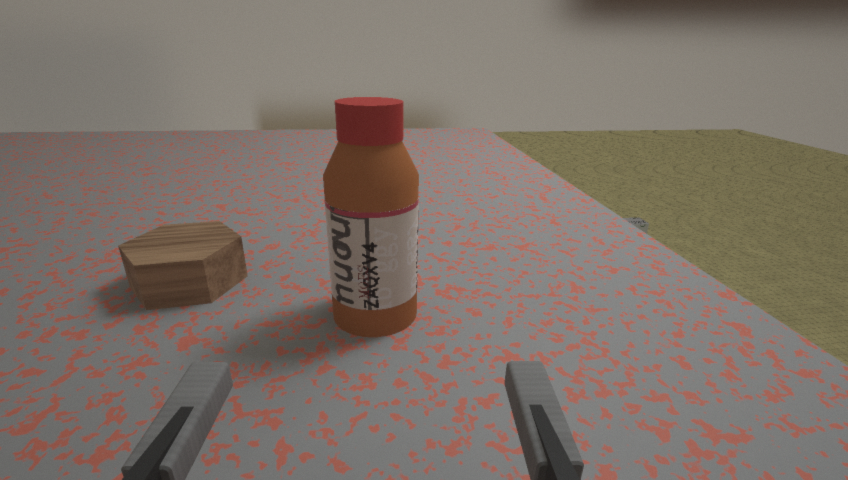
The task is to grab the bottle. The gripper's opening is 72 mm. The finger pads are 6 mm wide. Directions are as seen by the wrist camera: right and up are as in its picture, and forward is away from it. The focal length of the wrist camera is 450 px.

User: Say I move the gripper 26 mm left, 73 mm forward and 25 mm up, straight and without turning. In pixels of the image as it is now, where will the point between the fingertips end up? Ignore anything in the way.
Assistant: (330, 263)

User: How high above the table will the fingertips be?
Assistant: 38 mm

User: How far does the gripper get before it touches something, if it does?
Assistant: All the way

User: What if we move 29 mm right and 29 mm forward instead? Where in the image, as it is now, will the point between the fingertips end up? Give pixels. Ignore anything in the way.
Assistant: (469, 347)

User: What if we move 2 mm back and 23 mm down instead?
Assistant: (368, 463)
